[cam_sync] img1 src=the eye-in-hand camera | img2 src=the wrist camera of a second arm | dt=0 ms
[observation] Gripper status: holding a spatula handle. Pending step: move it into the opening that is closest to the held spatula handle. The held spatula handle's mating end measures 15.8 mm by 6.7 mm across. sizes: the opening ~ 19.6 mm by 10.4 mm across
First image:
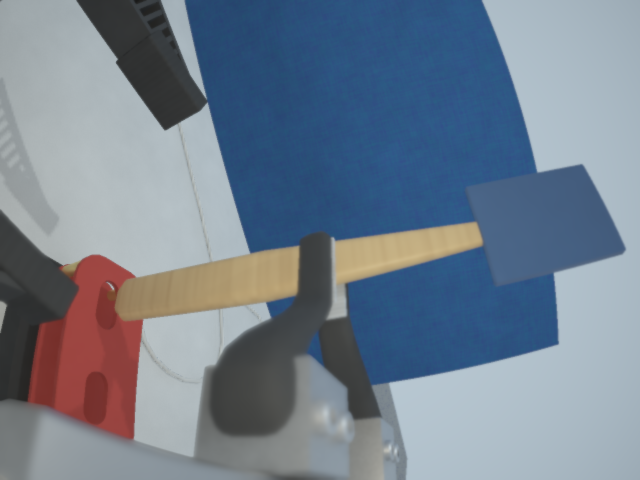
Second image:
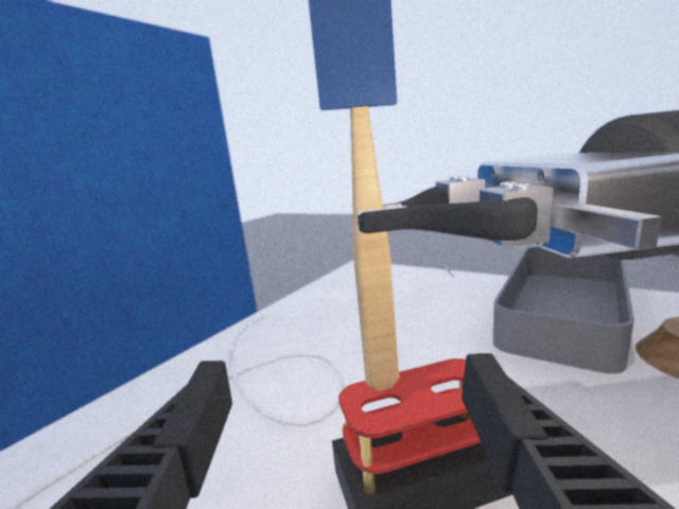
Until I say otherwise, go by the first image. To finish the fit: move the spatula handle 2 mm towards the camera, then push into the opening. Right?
Not yet. That move goes the wrong way. Swing the spatula handle's rear end 2 degrees up in the image and 3 degrees towards the camera, pivoting on its leading end. Shift the spatula handle 2 mm away from the camera. Then guide it straight in.

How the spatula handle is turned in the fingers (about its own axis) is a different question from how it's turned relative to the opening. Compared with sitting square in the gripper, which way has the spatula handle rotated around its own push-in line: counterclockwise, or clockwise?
It has rotated counterclockwise, by 8 degrees.

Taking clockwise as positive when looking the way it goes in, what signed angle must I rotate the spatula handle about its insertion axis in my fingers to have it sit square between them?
8°
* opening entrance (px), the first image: (108, 304)
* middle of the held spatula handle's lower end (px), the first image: (119, 301)
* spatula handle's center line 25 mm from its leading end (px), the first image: (171, 292)
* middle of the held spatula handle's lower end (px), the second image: (383, 387)
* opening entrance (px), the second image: (381, 403)
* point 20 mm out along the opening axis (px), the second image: (378, 366)
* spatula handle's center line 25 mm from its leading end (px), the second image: (378, 336)
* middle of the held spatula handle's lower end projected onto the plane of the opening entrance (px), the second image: (384, 405)
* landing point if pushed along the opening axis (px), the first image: (103, 304)
